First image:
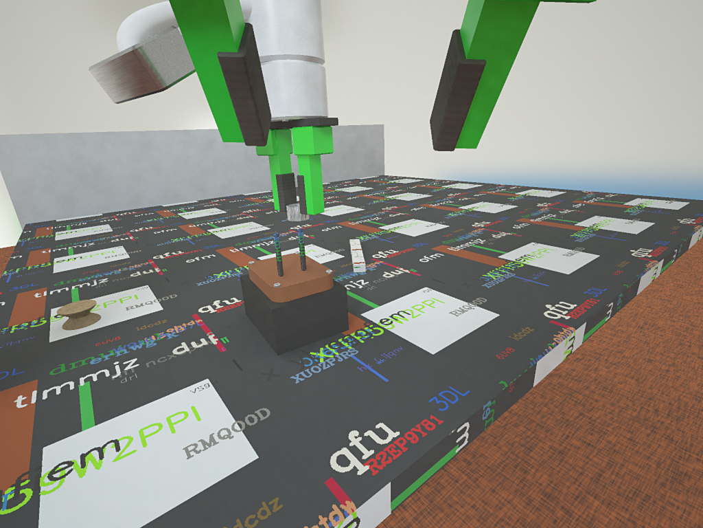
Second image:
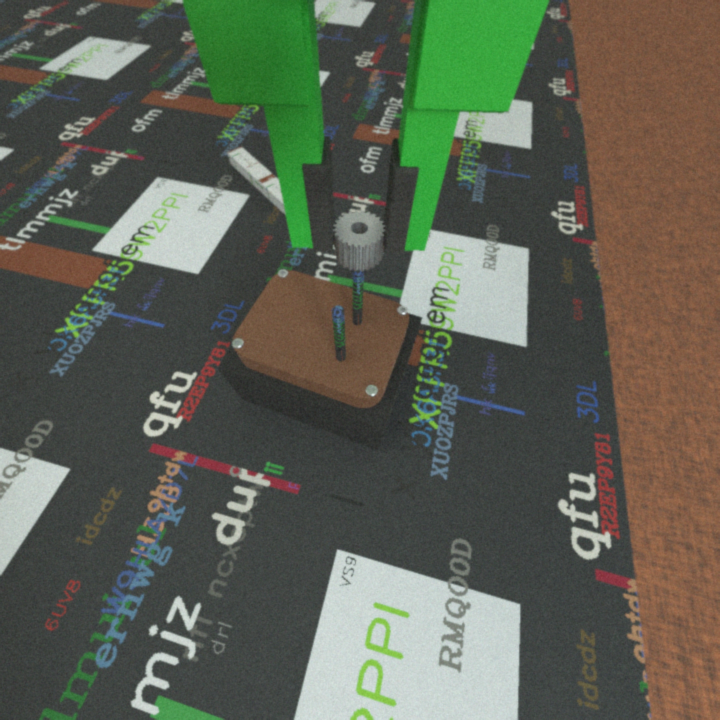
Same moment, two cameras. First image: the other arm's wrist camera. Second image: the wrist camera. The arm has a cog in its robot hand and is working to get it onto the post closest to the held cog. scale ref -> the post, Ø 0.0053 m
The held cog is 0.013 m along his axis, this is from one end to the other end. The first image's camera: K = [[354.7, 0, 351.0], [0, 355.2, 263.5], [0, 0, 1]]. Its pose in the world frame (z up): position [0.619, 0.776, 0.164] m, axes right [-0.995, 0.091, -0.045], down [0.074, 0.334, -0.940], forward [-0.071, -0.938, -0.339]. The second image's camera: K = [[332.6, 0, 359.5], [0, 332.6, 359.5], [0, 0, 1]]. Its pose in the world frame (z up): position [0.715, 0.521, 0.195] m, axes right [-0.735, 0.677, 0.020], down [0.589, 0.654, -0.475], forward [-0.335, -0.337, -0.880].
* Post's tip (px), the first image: (300, 228)
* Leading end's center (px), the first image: (298, 218)
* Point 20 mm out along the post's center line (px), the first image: (298, 207)
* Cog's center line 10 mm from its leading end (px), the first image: (297, 208)
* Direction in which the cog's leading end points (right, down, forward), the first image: [0.05, 0.94, 0.34]
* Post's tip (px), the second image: (358, 268)
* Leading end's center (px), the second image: (358, 253)
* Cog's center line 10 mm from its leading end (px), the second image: (359, 234)
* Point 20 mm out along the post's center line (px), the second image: (359, 232)
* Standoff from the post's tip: 10 mm
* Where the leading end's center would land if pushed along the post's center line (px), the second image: (358, 269)
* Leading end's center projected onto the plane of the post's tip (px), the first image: (299, 228)
